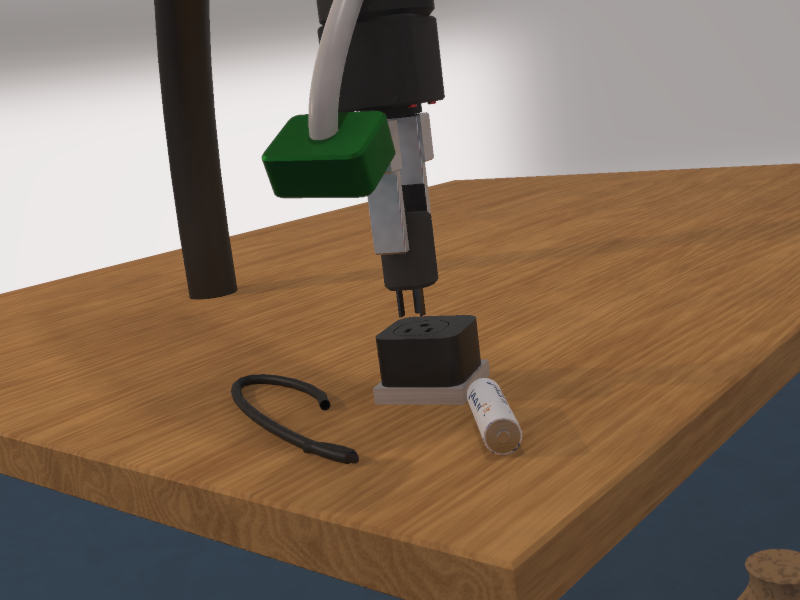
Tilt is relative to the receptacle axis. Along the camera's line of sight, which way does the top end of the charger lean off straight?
Away from the camera
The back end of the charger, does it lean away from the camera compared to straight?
Yes
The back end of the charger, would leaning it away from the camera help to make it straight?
No
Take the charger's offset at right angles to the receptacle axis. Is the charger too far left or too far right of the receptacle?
left
